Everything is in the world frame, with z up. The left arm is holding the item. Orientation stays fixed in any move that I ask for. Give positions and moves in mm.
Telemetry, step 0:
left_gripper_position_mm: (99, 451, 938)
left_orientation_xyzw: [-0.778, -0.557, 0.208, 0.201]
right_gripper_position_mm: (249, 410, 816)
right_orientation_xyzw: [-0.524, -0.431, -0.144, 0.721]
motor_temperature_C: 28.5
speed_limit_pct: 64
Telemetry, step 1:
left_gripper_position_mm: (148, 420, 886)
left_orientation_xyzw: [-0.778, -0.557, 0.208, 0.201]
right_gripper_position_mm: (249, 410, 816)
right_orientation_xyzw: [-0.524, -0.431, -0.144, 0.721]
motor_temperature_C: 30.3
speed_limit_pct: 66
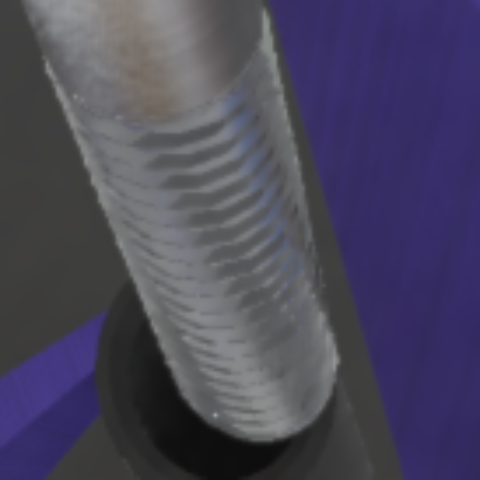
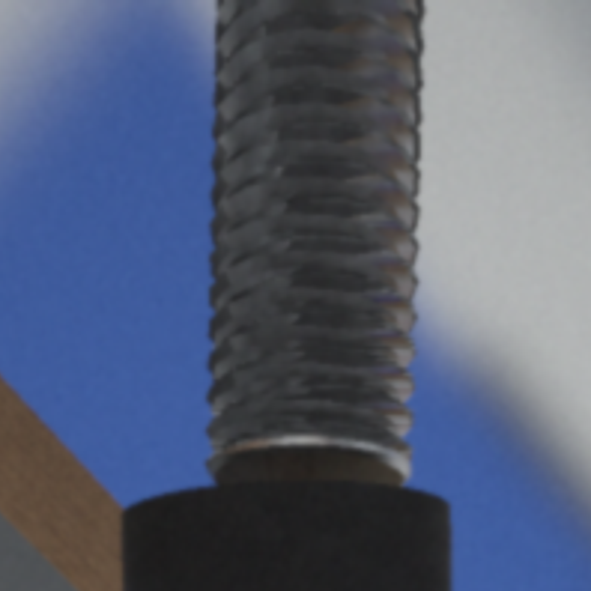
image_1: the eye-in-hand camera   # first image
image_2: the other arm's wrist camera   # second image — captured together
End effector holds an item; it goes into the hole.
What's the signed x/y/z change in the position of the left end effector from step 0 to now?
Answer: (49, -31, -52)
